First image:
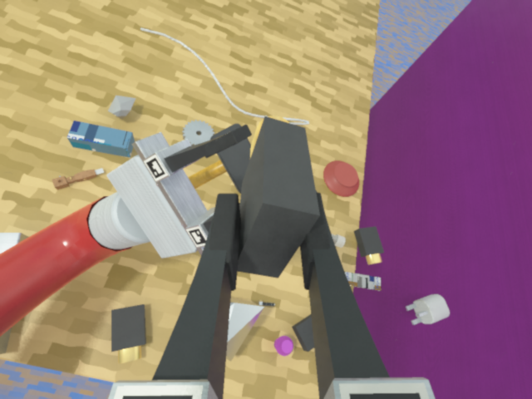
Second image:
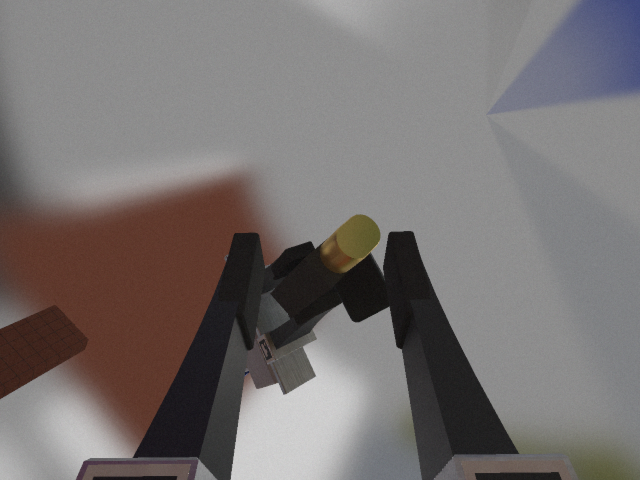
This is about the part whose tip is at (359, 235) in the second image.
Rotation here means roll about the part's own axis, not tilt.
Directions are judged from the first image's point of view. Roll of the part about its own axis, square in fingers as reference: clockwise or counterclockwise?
Clockwise

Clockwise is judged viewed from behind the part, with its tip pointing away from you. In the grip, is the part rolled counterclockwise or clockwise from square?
Clockwise

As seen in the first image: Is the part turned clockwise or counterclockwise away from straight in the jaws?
Clockwise

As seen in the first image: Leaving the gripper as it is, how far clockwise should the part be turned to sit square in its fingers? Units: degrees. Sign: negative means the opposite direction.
-18

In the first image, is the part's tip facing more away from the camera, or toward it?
Away
